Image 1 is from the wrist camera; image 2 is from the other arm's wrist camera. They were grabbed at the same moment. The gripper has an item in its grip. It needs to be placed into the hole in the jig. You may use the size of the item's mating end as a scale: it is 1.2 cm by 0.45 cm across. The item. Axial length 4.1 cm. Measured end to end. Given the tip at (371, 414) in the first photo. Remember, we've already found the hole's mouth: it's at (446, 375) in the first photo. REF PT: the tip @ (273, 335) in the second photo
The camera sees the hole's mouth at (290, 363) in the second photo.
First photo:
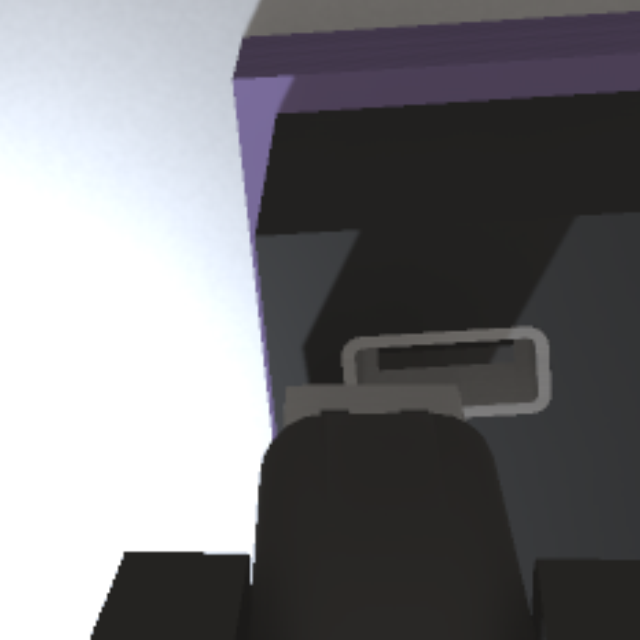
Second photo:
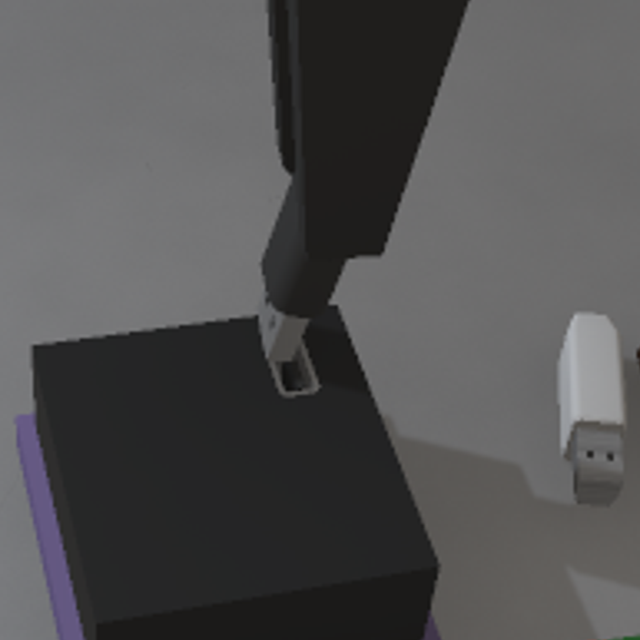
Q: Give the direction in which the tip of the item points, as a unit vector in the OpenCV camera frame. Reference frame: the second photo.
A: [-0.26, 0.60, 0.76]

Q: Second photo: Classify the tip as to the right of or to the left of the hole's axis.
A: left

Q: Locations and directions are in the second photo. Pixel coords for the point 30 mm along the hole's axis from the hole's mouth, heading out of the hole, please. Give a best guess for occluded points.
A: (304, 229)

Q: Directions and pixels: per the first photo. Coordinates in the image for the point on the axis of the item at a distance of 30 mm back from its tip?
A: (389, 630)

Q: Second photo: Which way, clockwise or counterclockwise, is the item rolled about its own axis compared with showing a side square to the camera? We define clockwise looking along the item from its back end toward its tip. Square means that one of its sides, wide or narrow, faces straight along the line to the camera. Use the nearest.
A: counterclockwise

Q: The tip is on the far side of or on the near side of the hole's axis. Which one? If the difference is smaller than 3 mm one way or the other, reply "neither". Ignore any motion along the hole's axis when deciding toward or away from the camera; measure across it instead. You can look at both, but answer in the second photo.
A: far side

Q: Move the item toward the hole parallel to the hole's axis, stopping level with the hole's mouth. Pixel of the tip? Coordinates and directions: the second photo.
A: (272, 342)

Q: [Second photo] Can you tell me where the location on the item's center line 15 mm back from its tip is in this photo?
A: (298, 273)

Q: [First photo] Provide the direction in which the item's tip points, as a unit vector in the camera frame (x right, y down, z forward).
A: [-0.06, -0.14, 0.99]

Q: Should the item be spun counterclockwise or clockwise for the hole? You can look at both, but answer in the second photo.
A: Counterclockwise

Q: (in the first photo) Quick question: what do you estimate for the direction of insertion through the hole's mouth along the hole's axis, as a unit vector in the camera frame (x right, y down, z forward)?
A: [-0.01, -0.33, 0.94]

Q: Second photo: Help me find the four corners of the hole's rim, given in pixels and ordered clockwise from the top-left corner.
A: (266, 339), (295, 335), (315, 388), (285, 393)

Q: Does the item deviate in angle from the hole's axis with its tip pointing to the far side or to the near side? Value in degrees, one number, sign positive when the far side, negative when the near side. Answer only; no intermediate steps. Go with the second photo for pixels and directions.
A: 0

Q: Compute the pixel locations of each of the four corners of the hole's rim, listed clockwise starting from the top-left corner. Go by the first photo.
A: (353, 348), (535, 337), (539, 401), (359, 412)

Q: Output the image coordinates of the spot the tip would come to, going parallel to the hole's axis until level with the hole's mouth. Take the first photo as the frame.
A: (372, 400)

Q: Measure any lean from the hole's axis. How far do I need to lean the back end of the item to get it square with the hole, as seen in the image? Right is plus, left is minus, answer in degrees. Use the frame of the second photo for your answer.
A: -12°

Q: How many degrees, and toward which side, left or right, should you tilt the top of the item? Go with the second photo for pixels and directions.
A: 12 degrees, left

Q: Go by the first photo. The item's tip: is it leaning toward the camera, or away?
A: away
